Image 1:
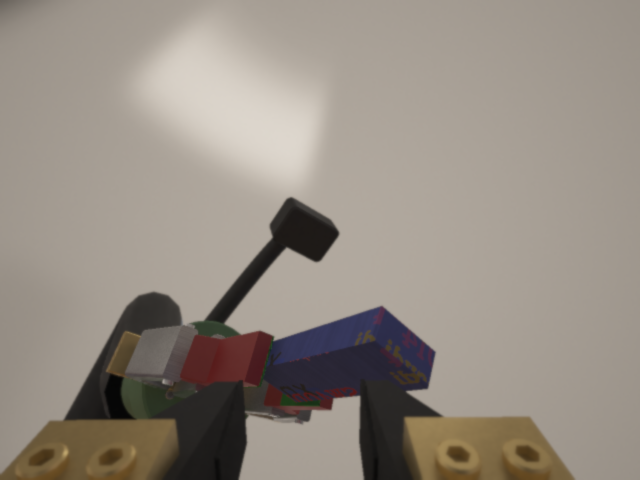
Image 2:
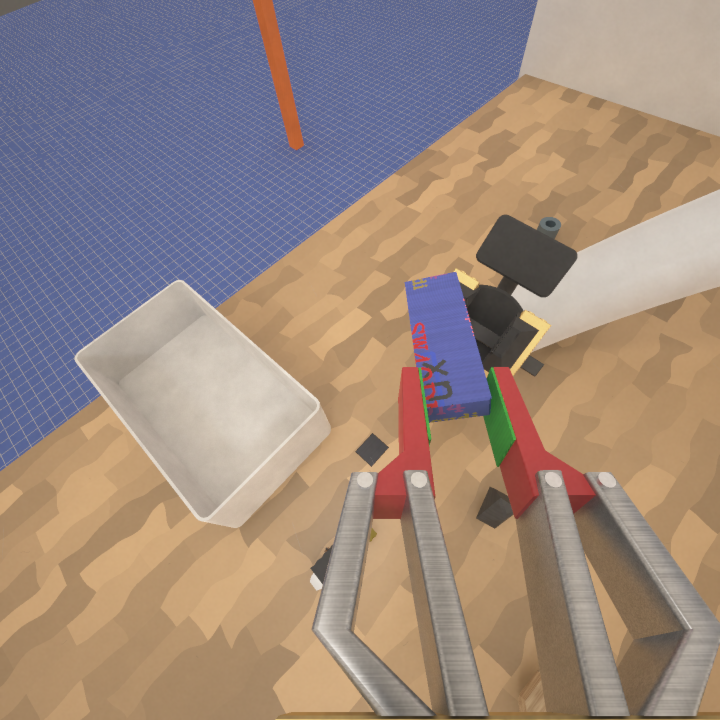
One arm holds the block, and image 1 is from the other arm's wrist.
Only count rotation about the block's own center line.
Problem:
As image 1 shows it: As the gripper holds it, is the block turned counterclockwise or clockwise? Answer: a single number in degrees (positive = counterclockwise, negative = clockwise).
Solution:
-14
